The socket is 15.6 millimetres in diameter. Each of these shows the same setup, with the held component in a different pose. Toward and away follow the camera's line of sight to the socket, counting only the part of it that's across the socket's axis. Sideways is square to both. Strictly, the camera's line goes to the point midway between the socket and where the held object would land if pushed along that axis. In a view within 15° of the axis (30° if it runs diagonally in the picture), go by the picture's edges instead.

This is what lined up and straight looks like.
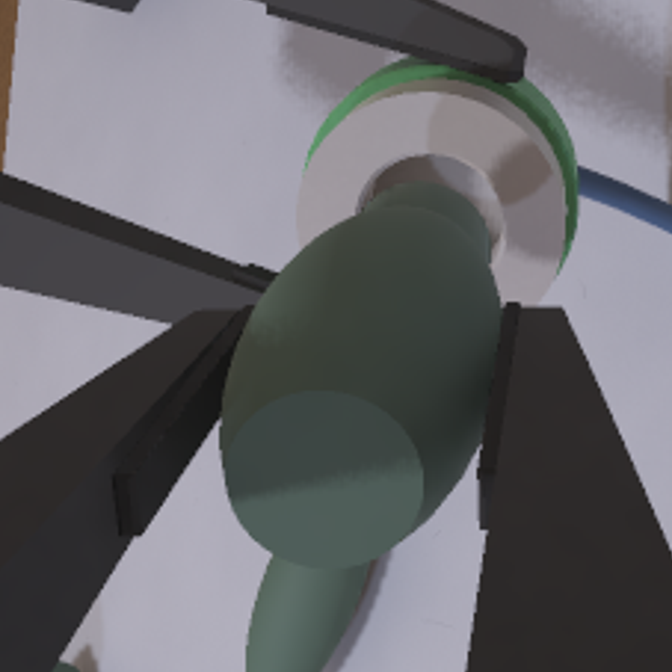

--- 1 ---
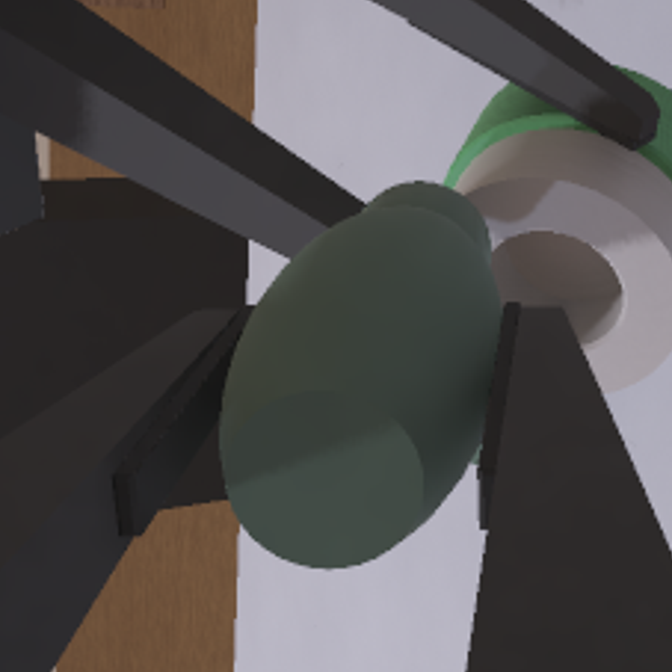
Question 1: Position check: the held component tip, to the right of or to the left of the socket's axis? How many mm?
14.3 mm left

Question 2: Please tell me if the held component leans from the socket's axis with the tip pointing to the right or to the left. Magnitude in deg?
4° left

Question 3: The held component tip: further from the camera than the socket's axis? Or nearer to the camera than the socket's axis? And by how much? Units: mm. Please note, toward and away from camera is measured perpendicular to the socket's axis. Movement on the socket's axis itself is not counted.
2.5 mm nearer
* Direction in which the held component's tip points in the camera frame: [-0.06, -0.30, 0.95]

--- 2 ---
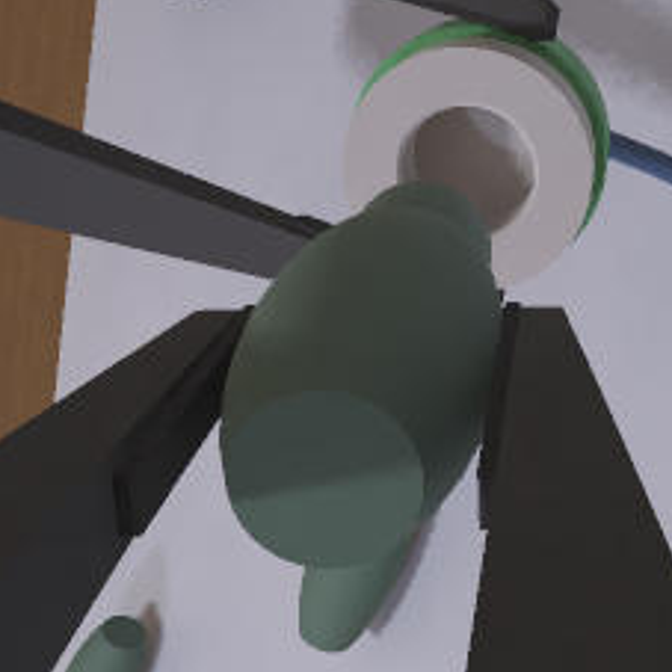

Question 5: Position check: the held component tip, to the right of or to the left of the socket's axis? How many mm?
2.1 mm left

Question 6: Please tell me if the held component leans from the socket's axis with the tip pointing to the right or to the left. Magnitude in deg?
3° left

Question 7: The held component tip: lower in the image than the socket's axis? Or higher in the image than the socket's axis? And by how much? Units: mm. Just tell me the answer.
3.4 mm lower
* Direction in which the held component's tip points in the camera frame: [-0.06, -0.30, 0.95]

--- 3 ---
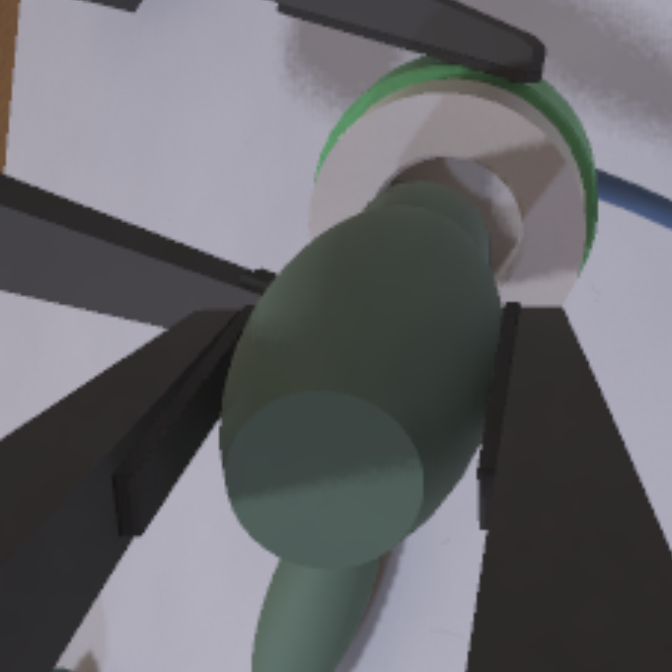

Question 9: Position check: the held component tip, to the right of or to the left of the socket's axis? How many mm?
1.8 mm left

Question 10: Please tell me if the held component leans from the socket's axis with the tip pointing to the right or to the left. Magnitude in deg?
0°

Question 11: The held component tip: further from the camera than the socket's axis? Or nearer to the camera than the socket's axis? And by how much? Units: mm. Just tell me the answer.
1.4 mm further
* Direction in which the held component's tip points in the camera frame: [-0.06, -0.30, 0.95]
